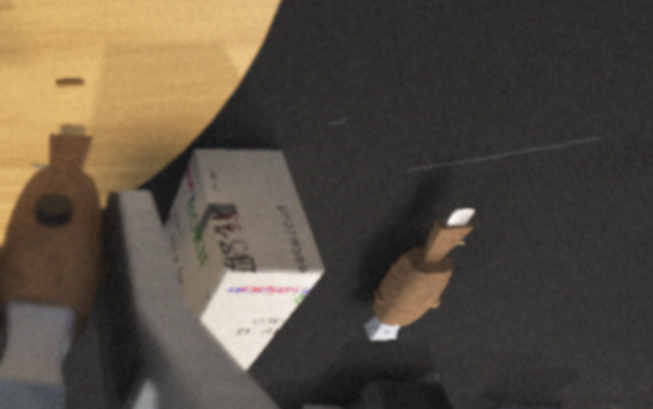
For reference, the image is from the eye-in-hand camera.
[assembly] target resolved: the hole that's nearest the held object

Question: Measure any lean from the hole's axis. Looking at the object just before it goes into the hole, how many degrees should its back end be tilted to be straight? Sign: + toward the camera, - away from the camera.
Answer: -18°

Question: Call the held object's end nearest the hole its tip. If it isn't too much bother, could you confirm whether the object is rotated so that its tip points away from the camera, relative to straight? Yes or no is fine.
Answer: Yes

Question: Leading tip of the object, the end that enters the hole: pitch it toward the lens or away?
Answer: Toward the lens

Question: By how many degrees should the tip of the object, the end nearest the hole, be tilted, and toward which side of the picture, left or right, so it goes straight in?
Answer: 7° to the left

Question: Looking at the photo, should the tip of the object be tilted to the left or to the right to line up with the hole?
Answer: To the left.
